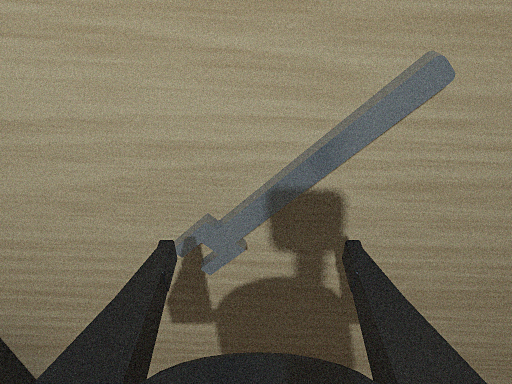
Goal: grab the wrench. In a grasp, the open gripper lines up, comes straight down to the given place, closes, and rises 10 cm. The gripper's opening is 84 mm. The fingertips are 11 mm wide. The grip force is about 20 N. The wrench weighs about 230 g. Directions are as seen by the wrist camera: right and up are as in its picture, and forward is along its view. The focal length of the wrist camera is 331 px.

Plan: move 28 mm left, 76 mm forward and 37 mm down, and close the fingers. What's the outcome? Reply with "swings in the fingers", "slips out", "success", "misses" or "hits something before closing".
misses

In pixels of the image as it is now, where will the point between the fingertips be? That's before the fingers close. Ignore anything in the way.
(220, 282)

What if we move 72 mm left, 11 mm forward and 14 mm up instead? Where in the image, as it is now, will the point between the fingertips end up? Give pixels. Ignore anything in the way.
(124, 219)

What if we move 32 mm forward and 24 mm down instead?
(258, 280)

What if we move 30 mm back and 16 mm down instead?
(260, 300)
